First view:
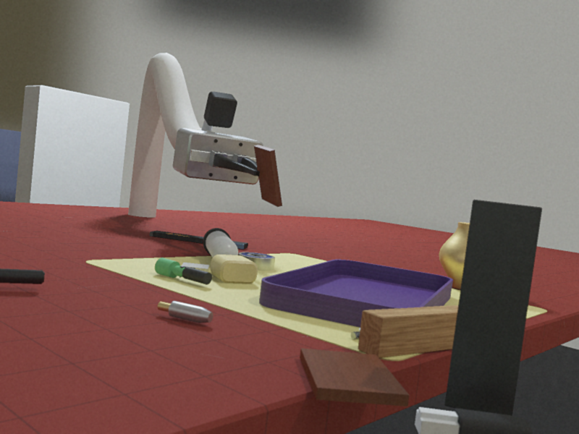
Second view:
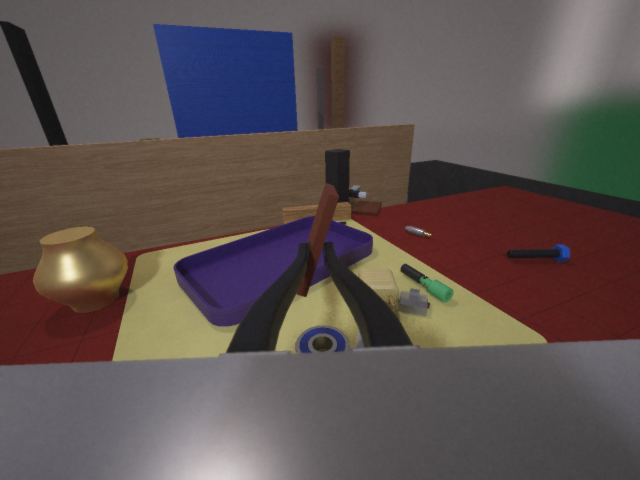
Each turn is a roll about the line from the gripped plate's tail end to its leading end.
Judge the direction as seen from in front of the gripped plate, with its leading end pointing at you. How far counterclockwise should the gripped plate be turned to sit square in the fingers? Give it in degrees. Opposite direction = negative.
-19
